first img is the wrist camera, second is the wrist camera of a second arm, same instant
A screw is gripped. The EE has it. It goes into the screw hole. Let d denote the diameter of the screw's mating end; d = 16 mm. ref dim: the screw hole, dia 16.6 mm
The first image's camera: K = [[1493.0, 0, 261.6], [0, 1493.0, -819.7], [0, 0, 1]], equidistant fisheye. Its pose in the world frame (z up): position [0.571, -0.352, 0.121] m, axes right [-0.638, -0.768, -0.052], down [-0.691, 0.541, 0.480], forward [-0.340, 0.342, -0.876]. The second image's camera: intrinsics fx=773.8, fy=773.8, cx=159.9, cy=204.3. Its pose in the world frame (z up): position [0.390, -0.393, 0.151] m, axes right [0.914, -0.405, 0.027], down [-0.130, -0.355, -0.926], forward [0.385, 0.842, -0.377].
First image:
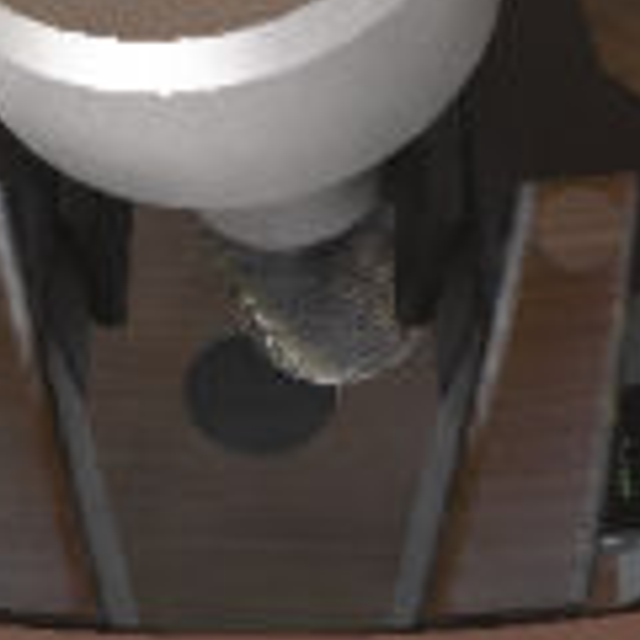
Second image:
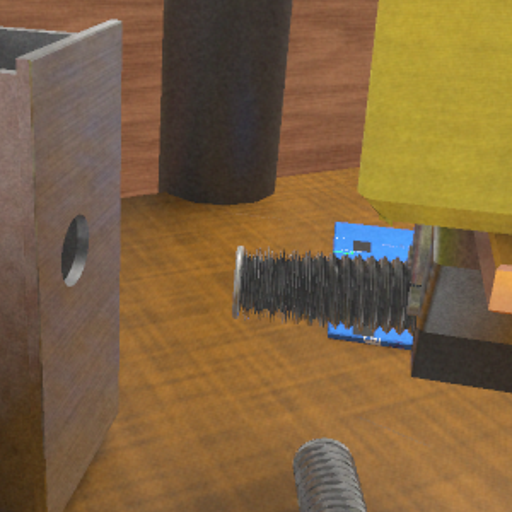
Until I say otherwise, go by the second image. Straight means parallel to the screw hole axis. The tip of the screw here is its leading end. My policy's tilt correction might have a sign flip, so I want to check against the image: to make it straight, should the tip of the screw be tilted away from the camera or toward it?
The tip should be tilted away from the camera.
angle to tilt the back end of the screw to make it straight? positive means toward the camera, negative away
+8°
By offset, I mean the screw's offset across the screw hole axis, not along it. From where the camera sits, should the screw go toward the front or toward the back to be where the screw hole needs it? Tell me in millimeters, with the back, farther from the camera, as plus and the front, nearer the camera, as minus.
+6.2 mm
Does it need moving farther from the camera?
Yes.
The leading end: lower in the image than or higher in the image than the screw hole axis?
Lower
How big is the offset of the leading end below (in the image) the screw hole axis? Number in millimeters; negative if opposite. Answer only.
1.3
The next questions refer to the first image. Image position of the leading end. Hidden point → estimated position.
(338, 306)
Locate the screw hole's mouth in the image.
(260, 389)
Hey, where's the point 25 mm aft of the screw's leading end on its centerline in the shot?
(305, 209)
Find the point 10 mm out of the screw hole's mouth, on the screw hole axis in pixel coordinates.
(262, 366)
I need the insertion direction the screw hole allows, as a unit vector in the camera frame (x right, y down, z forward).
[-0.02, 0.88, 0.48]
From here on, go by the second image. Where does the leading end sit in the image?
(234, 281)
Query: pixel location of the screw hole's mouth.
(75, 250)
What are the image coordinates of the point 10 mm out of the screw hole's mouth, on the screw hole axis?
(117, 256)
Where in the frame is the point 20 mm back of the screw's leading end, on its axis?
(332, 290)
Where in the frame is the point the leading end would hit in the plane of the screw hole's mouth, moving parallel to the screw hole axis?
(64, 254)
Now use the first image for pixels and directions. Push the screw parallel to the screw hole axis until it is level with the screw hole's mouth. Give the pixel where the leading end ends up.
(317, 405)
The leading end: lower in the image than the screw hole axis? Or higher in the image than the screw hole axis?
Lower
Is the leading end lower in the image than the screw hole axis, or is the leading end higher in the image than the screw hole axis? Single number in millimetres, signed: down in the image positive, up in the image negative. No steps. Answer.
2.0
